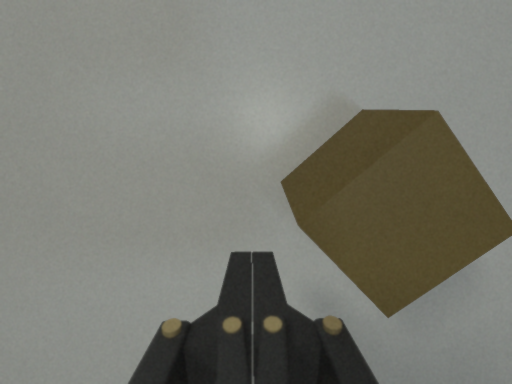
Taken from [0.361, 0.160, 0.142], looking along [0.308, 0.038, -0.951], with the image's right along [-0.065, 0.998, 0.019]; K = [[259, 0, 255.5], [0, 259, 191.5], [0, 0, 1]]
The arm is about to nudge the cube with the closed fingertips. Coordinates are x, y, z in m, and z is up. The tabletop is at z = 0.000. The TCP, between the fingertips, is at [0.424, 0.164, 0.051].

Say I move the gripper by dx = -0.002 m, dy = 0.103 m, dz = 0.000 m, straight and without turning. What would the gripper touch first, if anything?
The cube
